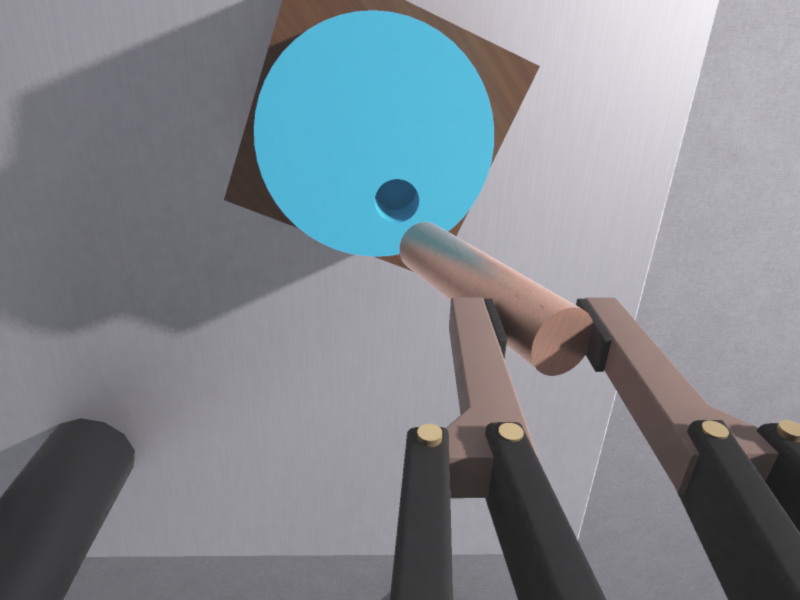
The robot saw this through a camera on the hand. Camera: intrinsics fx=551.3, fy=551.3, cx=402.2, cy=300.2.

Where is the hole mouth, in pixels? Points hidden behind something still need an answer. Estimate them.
[397, 201]
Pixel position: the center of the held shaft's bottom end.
[422, 246]
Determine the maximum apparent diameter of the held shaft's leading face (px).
50 px
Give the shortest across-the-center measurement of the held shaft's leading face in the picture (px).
43 px
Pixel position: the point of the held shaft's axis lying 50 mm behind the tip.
[490, 292]
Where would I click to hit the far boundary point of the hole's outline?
[400, 222]
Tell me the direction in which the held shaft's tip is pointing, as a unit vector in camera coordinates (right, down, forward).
[-0.39, -0.37, 0.84]
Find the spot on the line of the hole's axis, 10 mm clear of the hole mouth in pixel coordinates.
[397, 207]
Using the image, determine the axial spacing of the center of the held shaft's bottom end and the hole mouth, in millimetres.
45.0 mm
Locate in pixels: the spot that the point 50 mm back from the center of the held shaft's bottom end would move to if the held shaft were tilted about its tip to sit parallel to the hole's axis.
[434, 304]
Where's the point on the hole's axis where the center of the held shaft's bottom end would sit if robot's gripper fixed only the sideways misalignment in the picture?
[400, 234]
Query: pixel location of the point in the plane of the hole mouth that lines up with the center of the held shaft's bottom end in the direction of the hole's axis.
[415, 211]
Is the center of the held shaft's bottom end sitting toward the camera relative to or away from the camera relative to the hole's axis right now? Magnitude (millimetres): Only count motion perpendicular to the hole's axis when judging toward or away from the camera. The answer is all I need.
away, 6.2 mm
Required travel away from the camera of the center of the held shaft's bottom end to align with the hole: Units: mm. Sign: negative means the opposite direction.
-6.2
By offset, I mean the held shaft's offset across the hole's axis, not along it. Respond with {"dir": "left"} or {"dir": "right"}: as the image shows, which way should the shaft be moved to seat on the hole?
{"dir": "left"}
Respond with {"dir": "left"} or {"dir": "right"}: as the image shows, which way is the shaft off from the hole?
{"dir": "right"}
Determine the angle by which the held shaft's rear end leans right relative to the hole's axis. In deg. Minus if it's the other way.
20.9
